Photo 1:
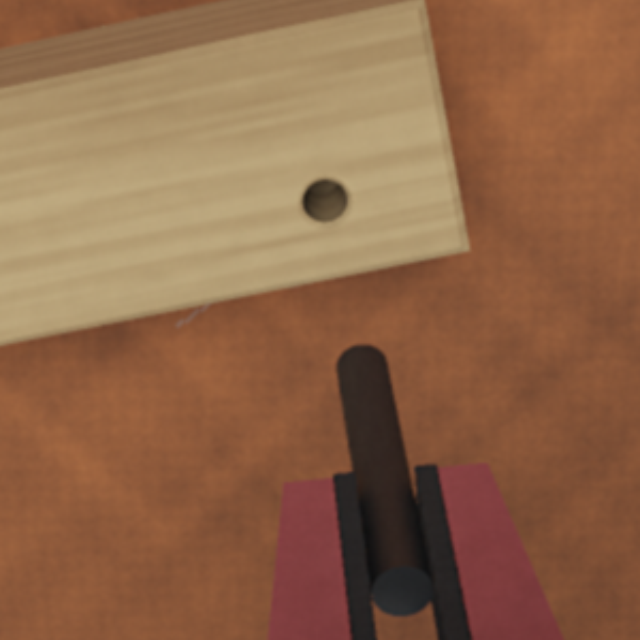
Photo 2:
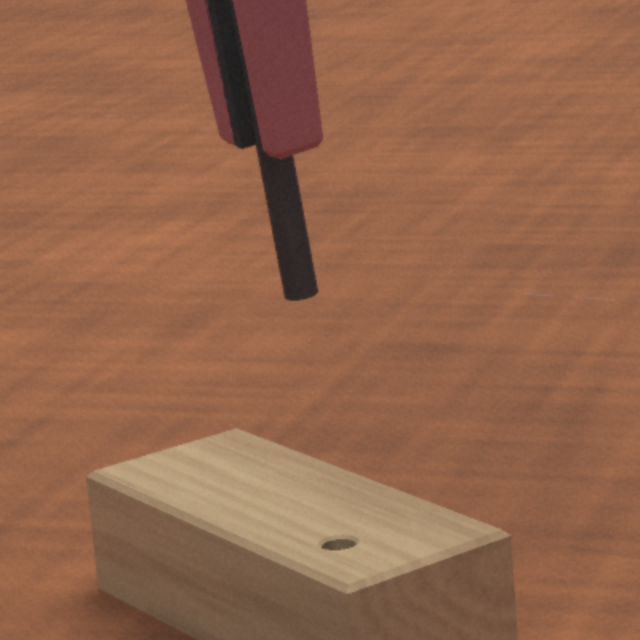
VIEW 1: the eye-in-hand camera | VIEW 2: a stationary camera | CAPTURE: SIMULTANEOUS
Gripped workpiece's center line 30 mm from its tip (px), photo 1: (401, 586)
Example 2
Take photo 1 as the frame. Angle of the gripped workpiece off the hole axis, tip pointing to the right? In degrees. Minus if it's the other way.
0
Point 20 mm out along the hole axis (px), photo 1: (336, 276)
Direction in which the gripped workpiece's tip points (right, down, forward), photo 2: [0.16, 0.94, 0.29]
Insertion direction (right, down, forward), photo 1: [0.02, -0.38, 0.93]
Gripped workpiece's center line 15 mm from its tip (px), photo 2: (279, 179)
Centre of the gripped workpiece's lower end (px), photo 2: (301, 294)
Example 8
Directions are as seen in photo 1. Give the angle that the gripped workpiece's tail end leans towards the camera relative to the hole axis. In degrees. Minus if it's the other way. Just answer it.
-7
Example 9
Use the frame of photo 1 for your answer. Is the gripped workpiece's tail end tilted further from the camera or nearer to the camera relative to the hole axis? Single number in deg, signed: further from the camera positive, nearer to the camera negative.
7
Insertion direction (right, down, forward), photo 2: [0.07, 0.97, 0.22]
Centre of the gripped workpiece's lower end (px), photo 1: (361, 366)
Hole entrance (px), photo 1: (325, 202)
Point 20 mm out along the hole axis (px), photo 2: (326, 392)
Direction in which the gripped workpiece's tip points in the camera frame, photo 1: [0.00, -0.48, 0.88]
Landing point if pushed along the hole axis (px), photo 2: (323, 550)
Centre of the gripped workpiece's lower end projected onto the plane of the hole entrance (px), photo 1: (339, 229)
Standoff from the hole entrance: 33.5 mm
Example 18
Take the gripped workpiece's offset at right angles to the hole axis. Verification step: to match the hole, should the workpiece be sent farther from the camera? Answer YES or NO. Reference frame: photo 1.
NO
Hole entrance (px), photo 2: (338, 542)
